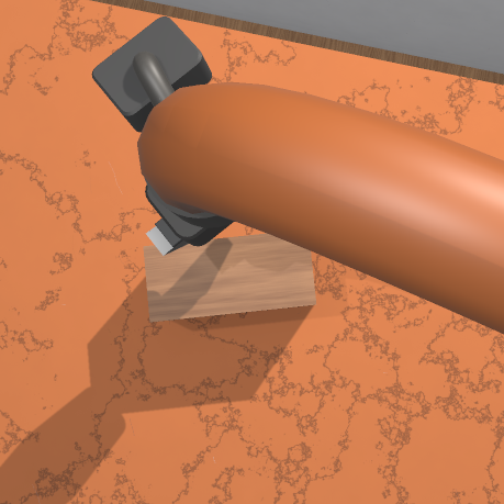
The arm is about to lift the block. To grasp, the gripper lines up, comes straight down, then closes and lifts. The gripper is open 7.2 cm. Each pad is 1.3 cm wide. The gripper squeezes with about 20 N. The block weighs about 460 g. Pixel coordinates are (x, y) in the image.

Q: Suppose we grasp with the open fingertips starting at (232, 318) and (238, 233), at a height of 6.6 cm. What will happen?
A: It's held firmly, and lifts cleanly.
